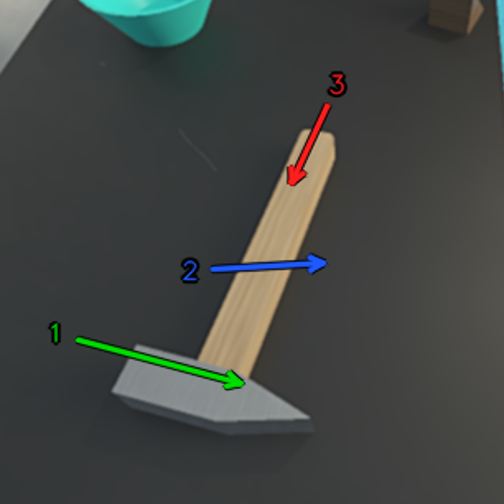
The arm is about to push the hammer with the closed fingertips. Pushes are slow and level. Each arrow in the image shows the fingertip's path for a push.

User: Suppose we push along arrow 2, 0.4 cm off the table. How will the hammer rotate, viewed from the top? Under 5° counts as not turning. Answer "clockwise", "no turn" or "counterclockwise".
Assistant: clockwise
